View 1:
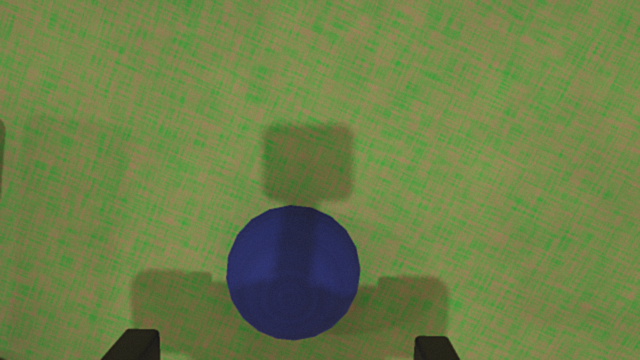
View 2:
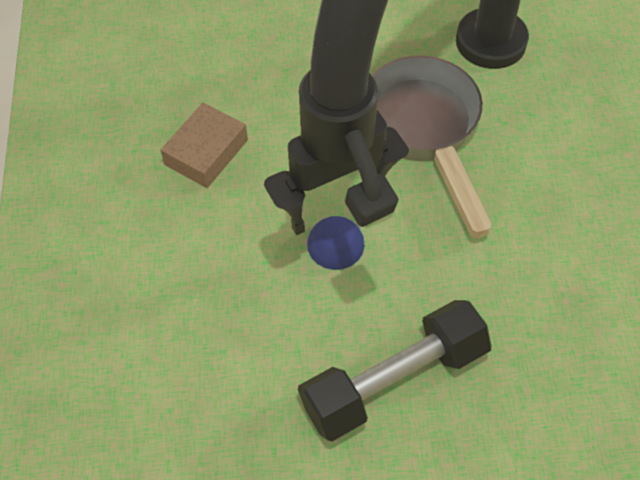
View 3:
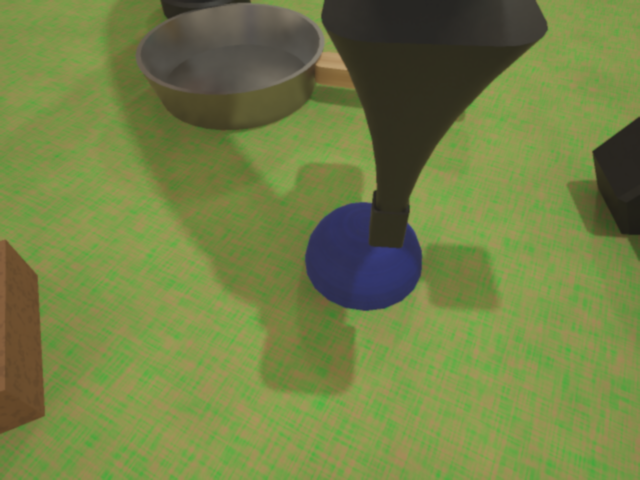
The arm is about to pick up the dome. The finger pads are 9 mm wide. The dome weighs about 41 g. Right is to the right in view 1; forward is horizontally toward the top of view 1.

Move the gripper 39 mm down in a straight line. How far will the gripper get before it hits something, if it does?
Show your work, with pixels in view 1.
Path of the gripper's tip: (287, 349) to (294, 293)
Height above the table: 76 mm to 37 mm
Nothing is in the way.
Answer: All the way
